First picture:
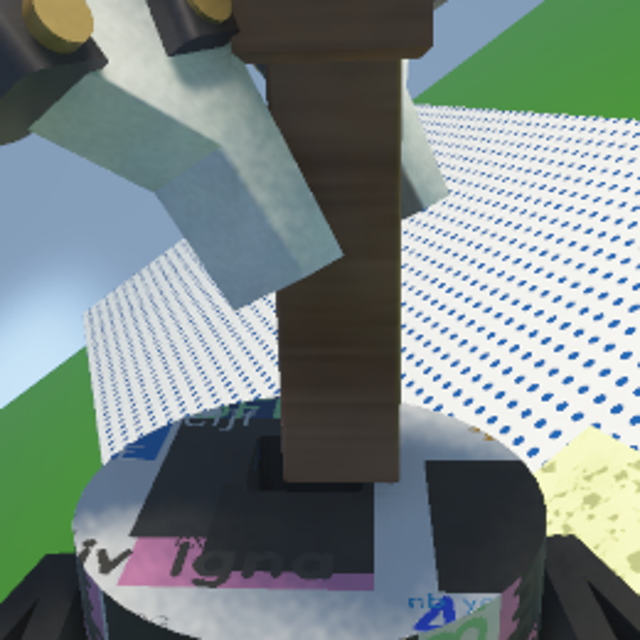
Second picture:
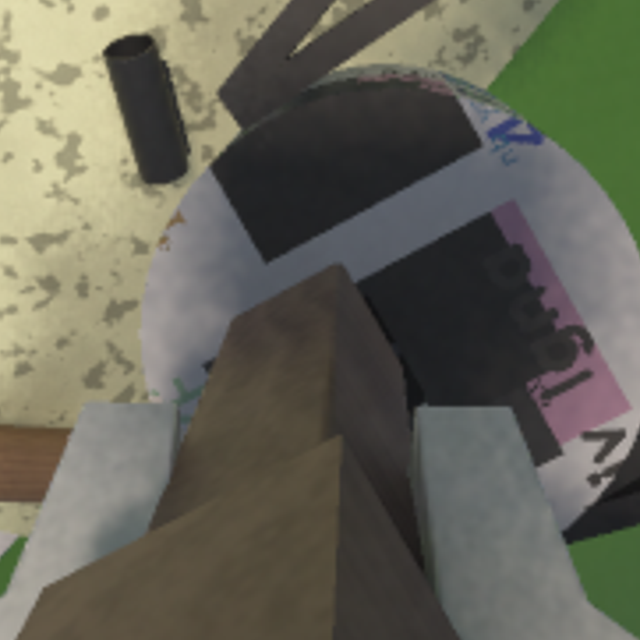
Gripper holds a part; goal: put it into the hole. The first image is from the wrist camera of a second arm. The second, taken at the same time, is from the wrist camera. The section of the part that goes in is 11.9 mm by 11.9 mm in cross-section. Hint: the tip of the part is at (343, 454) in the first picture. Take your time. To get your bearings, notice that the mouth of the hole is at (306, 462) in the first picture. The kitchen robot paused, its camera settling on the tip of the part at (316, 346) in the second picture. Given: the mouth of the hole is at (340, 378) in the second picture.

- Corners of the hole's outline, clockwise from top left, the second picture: (250, 352), (366, 291), (431, 405), (315, 464)
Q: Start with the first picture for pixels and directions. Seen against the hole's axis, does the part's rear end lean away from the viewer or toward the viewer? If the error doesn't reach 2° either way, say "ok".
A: ok
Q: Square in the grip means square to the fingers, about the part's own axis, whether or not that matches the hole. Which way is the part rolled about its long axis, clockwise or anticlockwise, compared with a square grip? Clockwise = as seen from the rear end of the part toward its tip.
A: Anticlockwise
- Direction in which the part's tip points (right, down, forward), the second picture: [0.08, -0.10, 0.99]
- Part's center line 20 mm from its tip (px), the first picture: (339, 276)
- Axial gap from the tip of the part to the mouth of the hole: 0.9 mm
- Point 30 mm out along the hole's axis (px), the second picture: (329, 569)
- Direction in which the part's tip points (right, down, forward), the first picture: [0.03, 0.94, 0.33]
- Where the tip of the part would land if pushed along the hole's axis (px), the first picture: (343, 461)
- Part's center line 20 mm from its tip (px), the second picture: (303, 447)
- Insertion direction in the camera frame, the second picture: [0.08, -0.10, 0.99]
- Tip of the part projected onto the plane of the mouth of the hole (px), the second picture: (316, 343)
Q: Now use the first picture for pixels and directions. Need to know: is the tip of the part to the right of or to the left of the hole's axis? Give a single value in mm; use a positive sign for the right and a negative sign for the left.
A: 4.0
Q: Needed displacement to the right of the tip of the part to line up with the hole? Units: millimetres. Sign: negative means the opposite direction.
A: -4.0
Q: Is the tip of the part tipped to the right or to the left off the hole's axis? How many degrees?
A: 0°
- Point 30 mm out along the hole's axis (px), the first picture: (296, 187)
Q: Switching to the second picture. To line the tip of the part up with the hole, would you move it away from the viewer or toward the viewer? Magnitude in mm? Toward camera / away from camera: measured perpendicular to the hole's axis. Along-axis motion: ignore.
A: Away, 3.1 mm
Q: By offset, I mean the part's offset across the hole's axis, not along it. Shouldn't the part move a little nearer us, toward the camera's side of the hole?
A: No
